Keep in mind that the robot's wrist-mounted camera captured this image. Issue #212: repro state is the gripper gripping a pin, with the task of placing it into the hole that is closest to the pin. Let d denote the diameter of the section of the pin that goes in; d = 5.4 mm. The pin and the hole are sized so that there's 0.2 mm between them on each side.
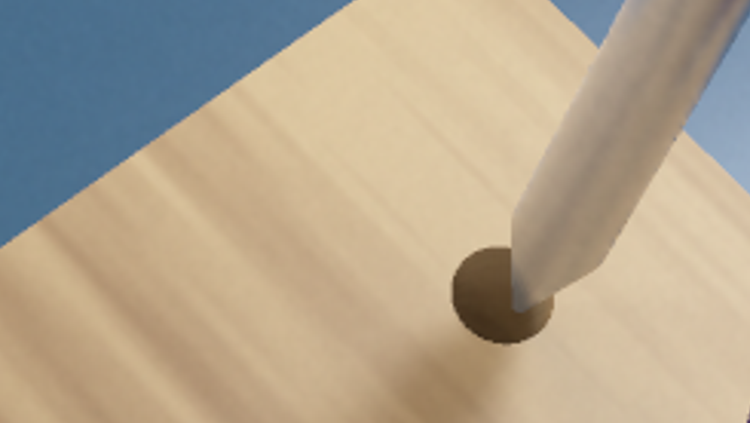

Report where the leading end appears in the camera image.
(519, 305)
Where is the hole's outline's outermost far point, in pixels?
(526, 253)
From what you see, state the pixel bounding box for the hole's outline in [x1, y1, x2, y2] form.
[451, 246, 554, 344]
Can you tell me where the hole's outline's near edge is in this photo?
(479, 337)
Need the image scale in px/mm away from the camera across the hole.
16.9
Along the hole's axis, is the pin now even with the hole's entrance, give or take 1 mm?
yes
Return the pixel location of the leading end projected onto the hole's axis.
(503, 293)
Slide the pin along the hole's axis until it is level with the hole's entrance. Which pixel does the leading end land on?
(519, 307)
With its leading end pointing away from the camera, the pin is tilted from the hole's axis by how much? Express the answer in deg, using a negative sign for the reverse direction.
0
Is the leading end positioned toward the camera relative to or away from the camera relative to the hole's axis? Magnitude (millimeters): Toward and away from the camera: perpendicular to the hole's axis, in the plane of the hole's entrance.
toward, 0.2 mm
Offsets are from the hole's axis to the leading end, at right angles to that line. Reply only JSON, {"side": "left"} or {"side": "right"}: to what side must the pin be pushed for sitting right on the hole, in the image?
{"side": "left"}
